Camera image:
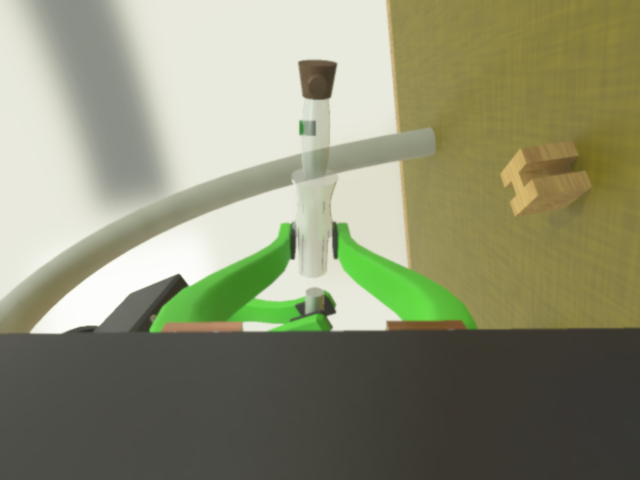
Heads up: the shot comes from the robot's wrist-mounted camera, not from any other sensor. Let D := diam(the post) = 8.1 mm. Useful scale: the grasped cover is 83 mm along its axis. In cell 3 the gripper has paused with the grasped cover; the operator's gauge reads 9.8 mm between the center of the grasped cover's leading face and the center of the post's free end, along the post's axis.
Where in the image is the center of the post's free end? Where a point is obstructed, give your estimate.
[314, 291]
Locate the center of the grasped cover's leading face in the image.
[312, 269]
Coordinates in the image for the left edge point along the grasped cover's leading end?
[297, 269]
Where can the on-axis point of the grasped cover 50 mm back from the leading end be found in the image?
[315, 160]
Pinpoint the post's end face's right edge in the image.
[323, 291]
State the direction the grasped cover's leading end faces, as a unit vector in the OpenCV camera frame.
[-0.03, 0.84, 0.53]
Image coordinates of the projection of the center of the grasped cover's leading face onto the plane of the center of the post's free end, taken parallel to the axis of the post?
[312, 289]
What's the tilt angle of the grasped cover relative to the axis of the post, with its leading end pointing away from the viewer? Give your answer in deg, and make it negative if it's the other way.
8.1
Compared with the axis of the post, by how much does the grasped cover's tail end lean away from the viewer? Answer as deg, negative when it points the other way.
-8.1
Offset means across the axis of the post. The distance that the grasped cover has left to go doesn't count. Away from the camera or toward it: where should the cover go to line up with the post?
Toward it
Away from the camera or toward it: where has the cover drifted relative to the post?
Away from it
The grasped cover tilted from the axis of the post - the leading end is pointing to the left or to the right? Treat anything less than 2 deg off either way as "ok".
ok
